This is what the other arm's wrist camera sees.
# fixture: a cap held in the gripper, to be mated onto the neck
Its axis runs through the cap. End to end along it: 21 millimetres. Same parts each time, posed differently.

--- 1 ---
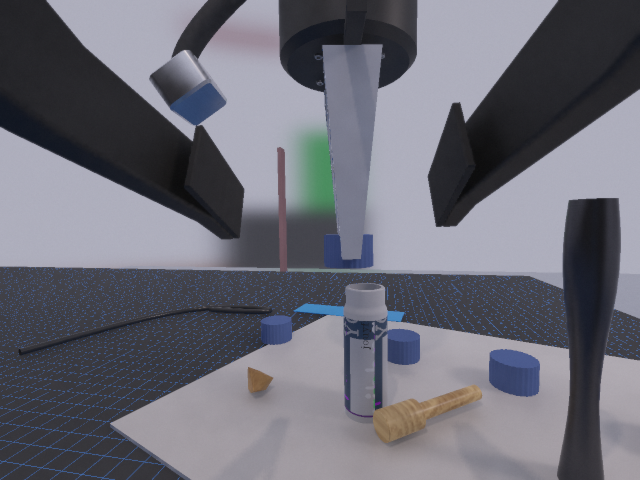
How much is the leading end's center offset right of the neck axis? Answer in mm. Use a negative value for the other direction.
-10.6
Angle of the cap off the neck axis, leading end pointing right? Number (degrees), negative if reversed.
0
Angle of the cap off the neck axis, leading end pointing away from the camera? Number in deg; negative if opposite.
-2
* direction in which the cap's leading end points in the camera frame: [0.01, 1.00, 0.04]

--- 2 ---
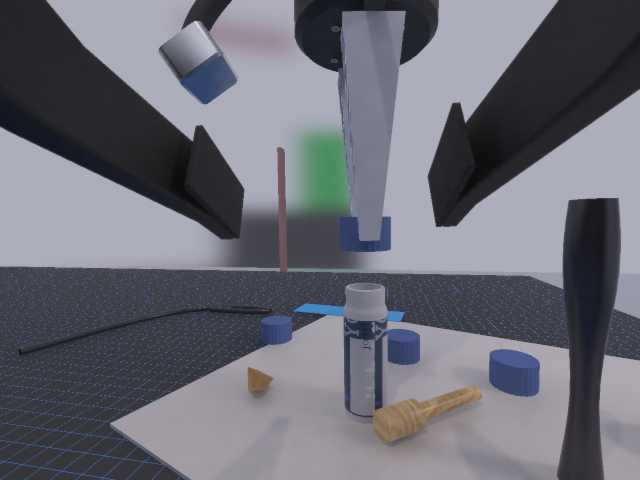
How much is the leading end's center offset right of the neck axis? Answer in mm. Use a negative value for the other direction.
0.0
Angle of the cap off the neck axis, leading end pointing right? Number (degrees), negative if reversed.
0
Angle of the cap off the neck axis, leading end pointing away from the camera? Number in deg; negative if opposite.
0
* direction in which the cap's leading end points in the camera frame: [0.01, 1.00, 0.06]

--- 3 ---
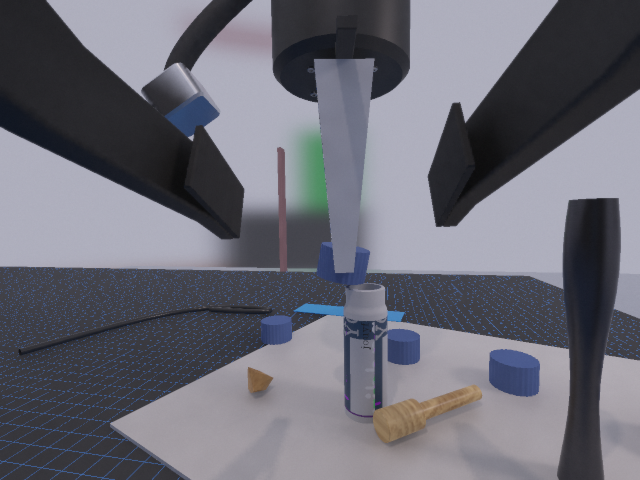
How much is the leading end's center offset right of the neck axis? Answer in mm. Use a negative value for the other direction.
-16.0
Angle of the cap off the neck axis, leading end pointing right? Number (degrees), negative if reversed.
-11
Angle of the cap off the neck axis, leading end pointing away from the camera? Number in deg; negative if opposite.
3
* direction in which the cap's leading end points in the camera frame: [-0.17, 0.98, 0.13]

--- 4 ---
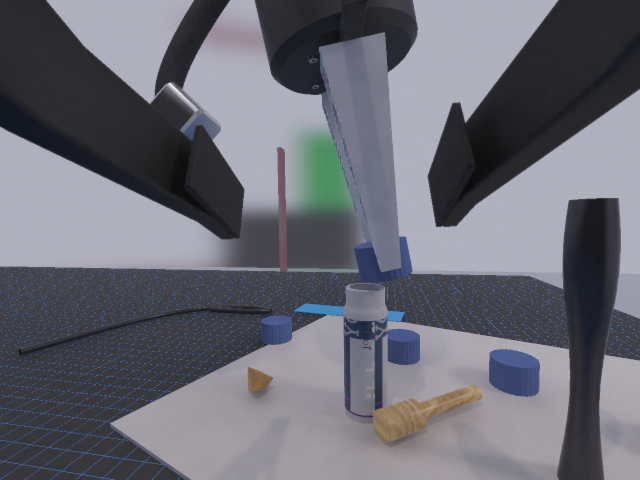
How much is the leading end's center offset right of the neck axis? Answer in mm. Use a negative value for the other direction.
13.1
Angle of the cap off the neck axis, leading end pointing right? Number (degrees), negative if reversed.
11
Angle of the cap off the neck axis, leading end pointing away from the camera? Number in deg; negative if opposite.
4
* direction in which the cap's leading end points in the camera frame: [0.21, 0.97, 0.10]
